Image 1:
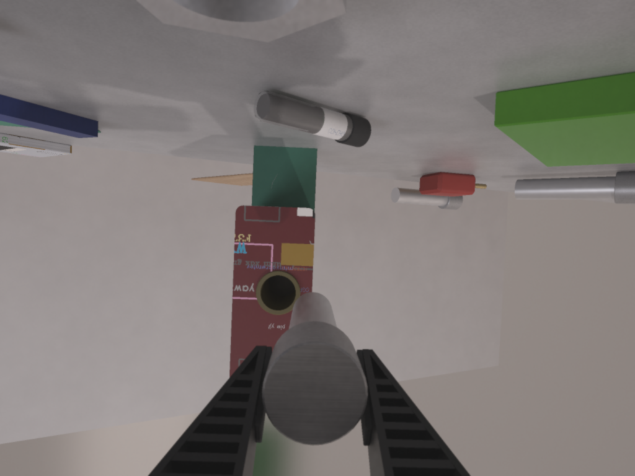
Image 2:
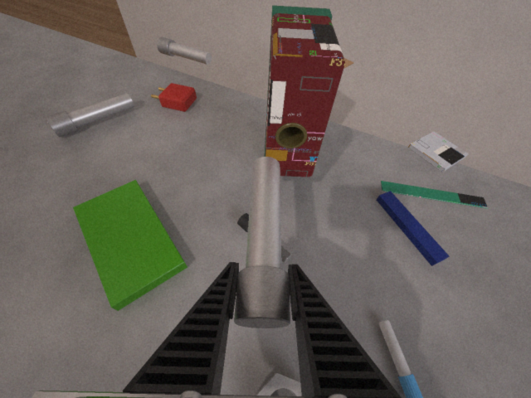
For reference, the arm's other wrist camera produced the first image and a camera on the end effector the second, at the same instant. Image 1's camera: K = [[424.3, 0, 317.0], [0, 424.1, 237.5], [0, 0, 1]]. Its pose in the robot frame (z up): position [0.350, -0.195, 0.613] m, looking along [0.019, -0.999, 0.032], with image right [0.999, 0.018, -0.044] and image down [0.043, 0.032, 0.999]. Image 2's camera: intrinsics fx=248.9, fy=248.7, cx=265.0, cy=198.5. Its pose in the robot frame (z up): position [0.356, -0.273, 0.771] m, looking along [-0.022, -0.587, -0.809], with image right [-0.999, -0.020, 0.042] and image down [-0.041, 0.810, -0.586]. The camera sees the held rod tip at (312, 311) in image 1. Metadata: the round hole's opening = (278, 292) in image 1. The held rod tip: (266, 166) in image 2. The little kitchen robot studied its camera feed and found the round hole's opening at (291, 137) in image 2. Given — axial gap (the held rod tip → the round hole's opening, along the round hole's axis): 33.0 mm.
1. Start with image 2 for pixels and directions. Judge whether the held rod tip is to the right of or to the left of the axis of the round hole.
Left

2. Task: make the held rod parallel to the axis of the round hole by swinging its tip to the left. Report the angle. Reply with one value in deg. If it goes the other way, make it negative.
0

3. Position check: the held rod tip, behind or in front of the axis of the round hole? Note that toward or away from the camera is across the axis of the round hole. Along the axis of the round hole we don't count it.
In front

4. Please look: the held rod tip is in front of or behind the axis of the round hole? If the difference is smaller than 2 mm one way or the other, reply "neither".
In front
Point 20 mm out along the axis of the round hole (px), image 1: (275, 299)
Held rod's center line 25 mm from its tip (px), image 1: (312, 324)
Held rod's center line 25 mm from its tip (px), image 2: (265, 197)
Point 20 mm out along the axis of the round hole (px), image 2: (292, 156)
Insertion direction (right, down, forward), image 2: [0.02, -0.81, 0.59]
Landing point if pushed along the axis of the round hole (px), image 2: (267, 133)
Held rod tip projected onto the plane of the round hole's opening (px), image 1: (312, 298)

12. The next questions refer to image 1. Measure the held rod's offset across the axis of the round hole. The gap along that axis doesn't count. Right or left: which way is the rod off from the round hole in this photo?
It's off to the right.
